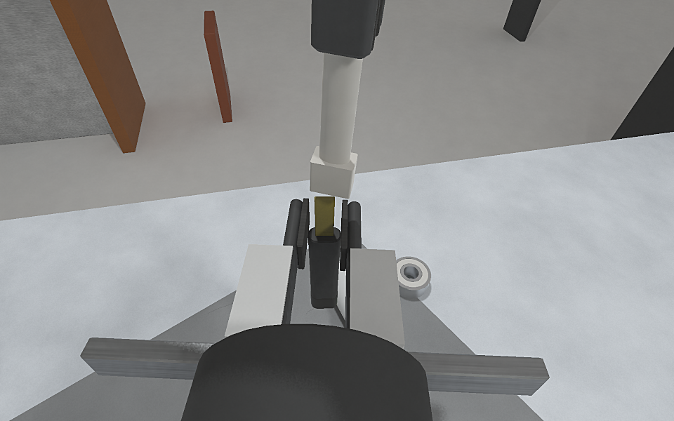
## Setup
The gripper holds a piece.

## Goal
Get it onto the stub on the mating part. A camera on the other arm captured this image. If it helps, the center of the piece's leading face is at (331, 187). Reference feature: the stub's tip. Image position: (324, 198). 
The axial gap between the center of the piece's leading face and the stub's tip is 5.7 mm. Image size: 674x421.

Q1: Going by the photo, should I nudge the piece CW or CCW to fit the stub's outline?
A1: Nudge it 14° CCW.
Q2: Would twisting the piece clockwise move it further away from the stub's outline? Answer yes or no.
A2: Yes
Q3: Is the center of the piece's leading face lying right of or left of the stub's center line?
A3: Right
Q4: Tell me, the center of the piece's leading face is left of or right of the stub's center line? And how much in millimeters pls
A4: Right, 2 mm
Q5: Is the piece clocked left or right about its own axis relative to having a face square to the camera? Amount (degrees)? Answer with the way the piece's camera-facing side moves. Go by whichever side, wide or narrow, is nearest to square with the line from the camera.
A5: Left, 9°
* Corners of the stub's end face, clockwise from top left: (314, 196), (334, 196), (335, 200), (314, 200)
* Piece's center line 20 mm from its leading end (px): (335, 140)
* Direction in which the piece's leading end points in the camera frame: [-0.06, 0.65, 0.76]
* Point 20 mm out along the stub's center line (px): (324, 155)
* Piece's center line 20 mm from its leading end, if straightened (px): (333, 141)
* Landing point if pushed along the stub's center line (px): (331, 198)
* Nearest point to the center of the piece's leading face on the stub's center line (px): (324, 187)
